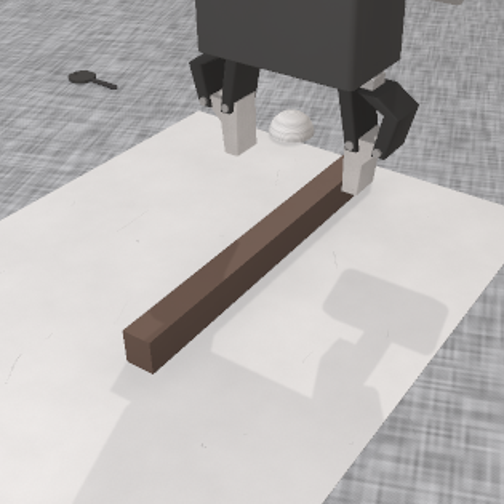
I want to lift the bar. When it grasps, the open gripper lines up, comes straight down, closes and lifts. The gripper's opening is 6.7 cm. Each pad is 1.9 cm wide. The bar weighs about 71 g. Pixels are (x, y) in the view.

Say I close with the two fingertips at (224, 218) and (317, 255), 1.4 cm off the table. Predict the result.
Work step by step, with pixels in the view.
Way in: clear.
The fingers overlap it by 0.6 cm from their tips.
Width at the pads: 1.7 cm
Once gripped, the pads press on it head-on.
Weight: about 71 g
Center of mass: (269, 241), 0.0 cm horizontally from the middle of where it's gripped
The pads can hold that.
Answer: It's held firmly, and lifts cleanly.
